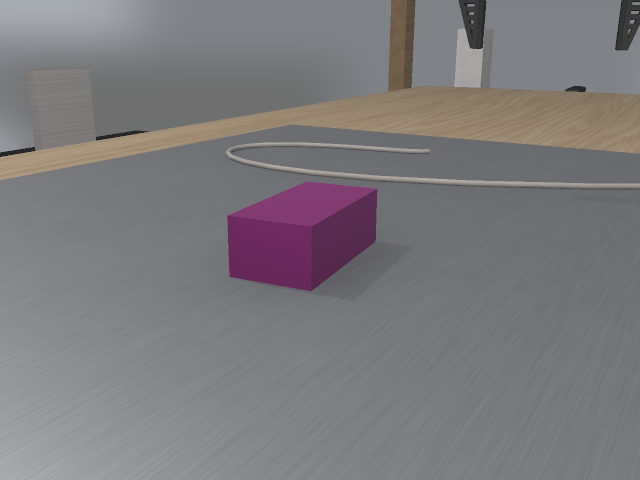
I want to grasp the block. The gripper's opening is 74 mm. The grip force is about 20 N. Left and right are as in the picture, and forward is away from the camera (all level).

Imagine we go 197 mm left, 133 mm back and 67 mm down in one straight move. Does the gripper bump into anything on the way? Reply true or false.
true
